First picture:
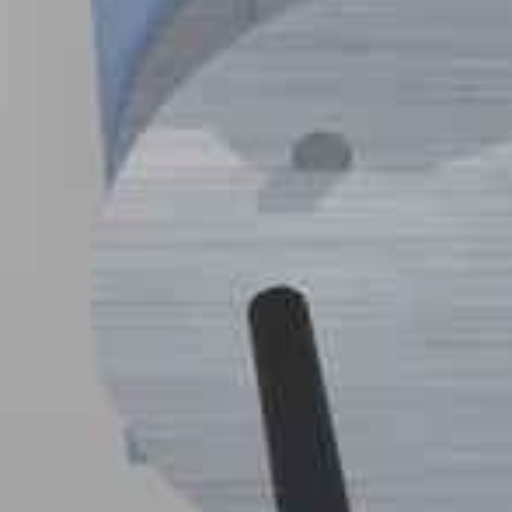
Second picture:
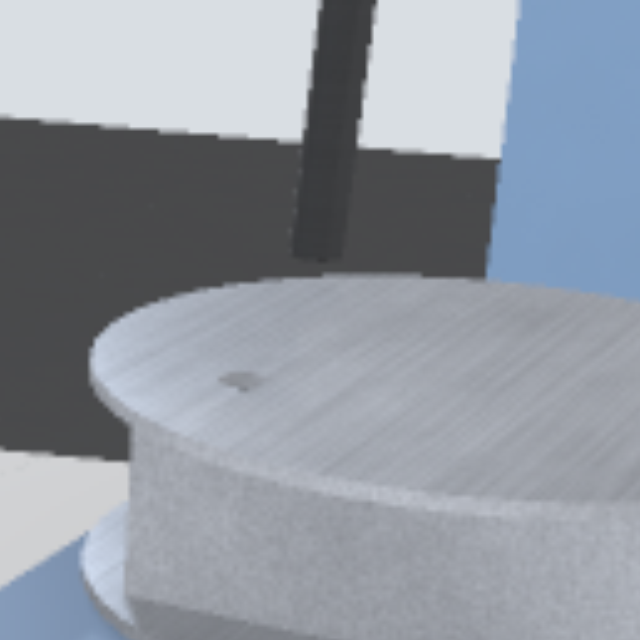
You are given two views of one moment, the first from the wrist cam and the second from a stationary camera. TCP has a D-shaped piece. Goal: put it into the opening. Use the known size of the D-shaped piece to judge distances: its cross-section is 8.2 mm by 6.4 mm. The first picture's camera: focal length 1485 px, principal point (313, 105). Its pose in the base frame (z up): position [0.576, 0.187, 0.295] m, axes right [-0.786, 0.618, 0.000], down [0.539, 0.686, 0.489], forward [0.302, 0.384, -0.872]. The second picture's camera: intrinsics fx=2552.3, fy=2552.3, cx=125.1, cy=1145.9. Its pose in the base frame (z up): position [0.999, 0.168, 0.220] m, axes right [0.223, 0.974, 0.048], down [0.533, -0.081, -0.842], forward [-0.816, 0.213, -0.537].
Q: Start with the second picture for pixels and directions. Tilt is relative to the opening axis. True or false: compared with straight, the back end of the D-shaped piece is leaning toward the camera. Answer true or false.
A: false

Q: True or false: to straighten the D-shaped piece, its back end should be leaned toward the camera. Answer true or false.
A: true

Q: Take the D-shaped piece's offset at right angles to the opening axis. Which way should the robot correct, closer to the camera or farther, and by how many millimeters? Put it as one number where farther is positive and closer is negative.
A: +9.7 mm

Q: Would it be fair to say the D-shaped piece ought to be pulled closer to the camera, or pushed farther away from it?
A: pushed

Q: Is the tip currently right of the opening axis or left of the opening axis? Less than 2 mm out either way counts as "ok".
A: right
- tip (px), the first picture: (277, 311)
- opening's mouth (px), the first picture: (322, 157)
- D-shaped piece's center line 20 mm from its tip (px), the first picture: (295, 411)
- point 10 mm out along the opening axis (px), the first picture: (322, 195)
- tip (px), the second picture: (317, 258)
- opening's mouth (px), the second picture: (246, 380)
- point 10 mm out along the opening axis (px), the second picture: (251, 310)
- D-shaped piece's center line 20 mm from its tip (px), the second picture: (337, 102)
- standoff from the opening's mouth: 20.1 mm
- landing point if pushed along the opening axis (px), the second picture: (305, 404)
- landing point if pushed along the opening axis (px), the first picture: (280, 226)

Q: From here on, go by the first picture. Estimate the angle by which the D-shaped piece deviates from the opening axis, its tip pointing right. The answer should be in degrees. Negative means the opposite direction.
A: -7

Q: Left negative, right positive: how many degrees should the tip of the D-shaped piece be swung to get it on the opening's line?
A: 7°
